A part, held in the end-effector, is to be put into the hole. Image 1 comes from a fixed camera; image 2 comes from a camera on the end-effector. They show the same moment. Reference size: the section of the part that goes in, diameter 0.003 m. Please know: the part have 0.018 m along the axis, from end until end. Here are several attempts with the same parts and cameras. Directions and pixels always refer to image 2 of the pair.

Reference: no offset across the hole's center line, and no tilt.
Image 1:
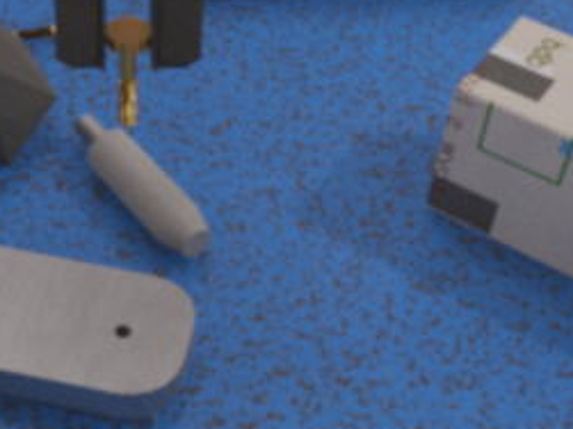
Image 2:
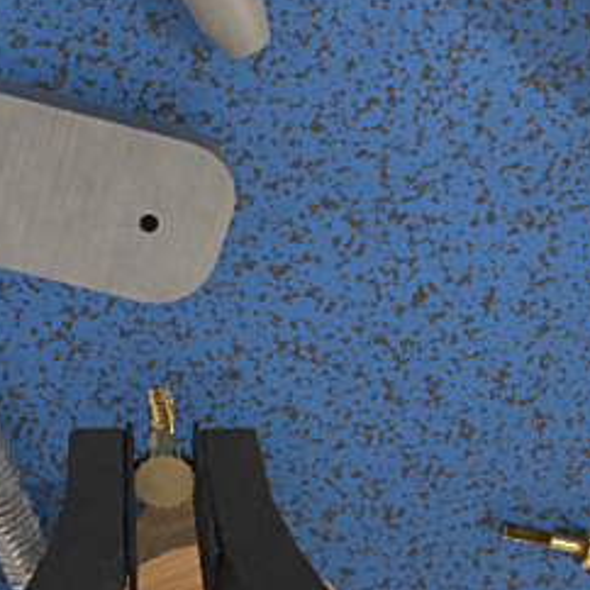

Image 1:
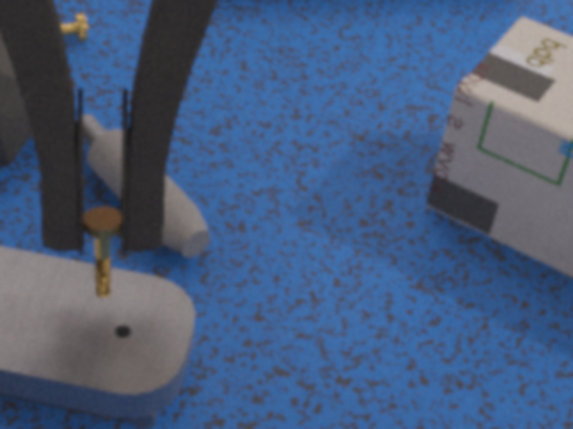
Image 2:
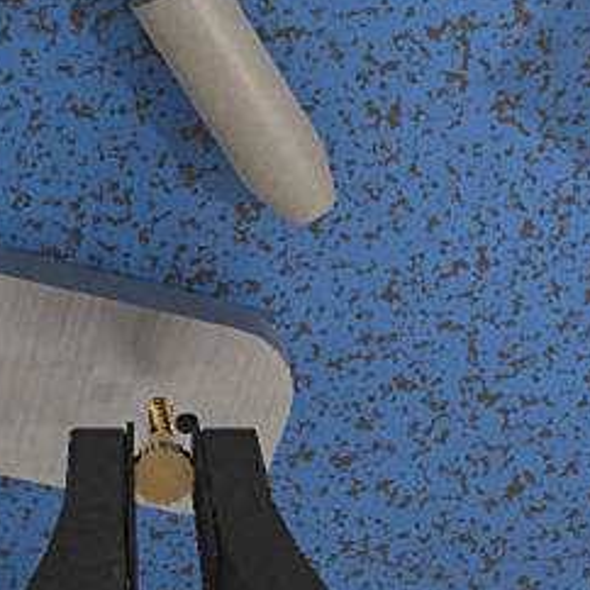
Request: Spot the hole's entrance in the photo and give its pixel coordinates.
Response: [186, 423]
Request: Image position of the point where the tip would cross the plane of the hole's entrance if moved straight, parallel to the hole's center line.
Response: [158, 387]
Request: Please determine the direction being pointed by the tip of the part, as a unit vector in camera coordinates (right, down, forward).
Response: [0.02, -0.28, 0.96]
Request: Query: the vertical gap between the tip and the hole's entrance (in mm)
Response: 4.5 mm

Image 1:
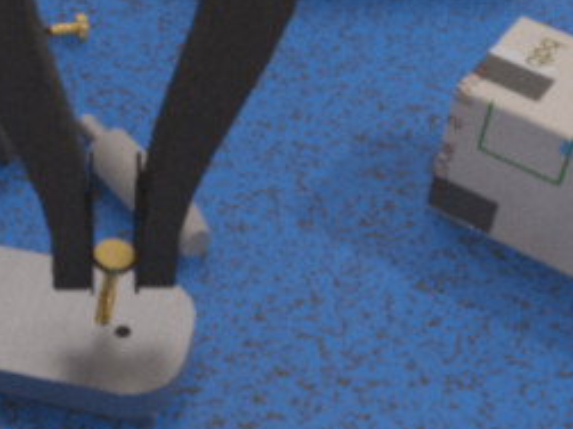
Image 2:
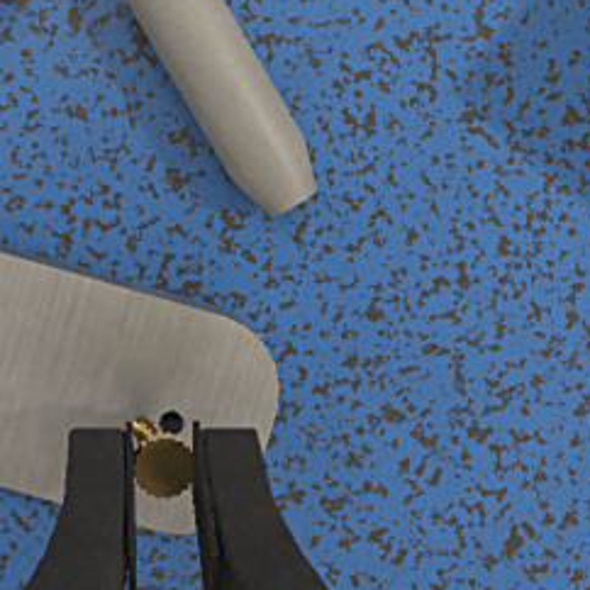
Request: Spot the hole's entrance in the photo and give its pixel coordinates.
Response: [171, 423]
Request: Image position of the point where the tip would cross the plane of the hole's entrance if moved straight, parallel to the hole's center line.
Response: [142, 420]
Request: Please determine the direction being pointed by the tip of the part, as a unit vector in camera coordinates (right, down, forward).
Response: [-0.11, -0.08, 0.99]
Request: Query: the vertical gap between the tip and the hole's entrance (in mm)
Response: 2.9 mm

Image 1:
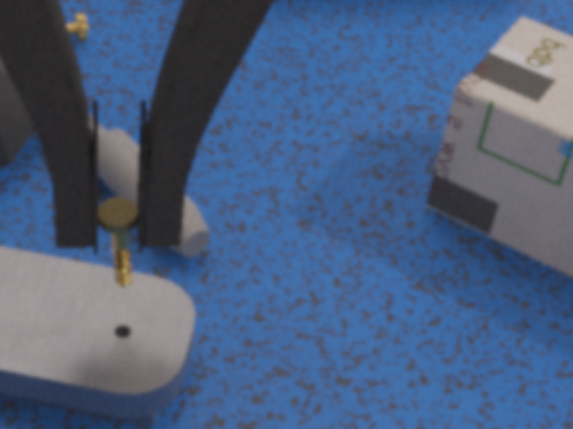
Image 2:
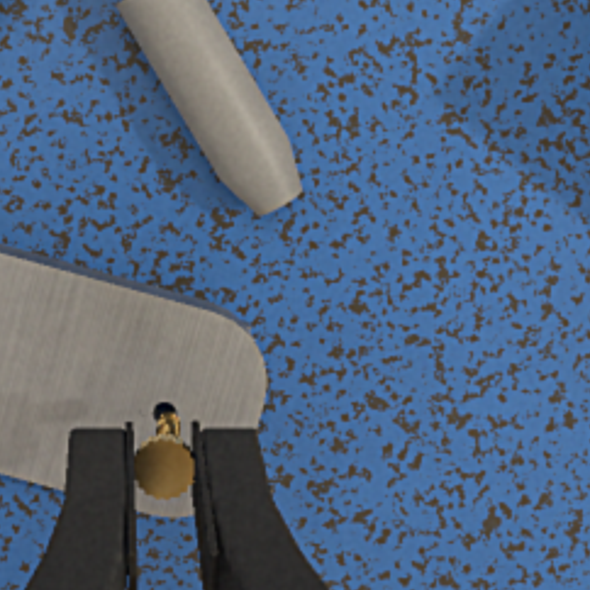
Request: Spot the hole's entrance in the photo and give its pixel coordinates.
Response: [164, 413]
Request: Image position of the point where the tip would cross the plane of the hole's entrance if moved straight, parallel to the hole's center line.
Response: [165, 398]
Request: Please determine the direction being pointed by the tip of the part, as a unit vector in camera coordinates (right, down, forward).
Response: [0.09, -0.11, 0.99]
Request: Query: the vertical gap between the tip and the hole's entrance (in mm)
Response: 11.5 mm

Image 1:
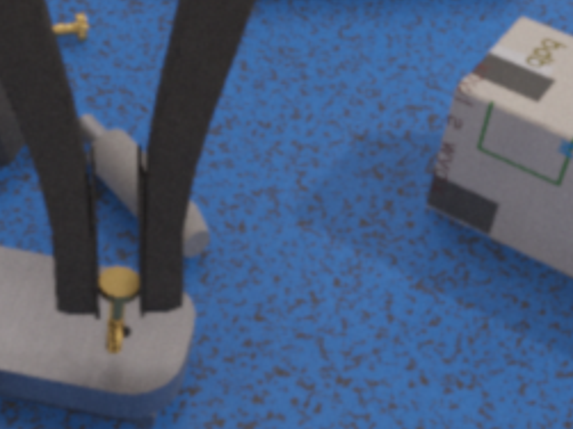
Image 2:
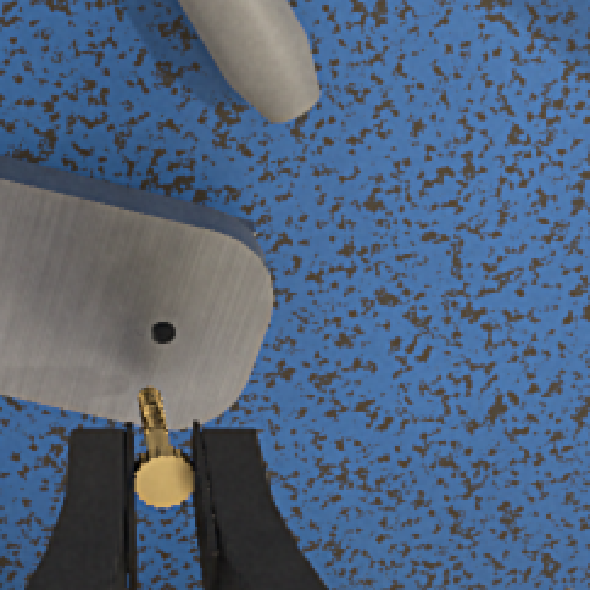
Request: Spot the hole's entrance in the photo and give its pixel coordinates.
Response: [163, 332]
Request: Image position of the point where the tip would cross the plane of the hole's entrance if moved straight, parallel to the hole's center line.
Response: [147, 380]
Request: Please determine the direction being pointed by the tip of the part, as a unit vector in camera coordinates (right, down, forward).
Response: [-0.06, -0.40, 0.92]
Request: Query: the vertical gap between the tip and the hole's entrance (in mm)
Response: 3.6 mm

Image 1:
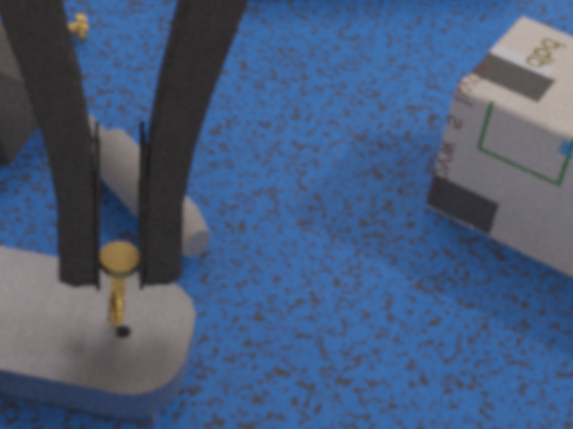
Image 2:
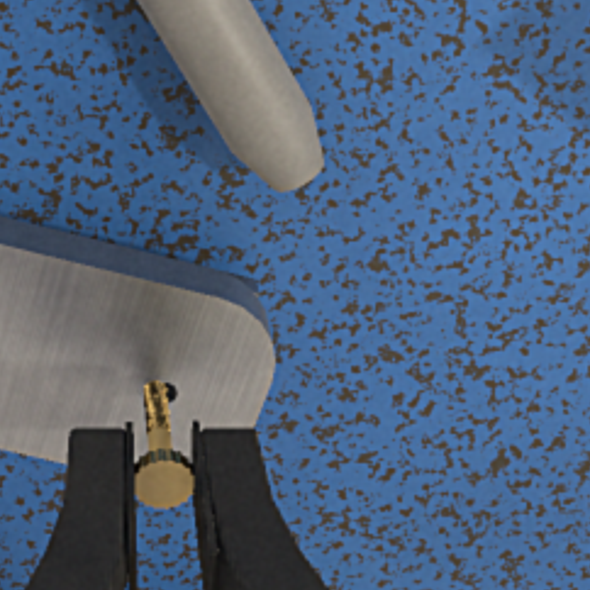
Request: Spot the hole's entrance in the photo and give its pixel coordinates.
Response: [164, 393]
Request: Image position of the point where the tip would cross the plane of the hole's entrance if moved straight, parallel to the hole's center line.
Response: [154, 382]
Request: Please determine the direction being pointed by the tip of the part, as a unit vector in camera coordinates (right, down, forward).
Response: [-0.02, -0.47, 0.88]
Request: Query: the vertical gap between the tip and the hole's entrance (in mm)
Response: 1.6 mm
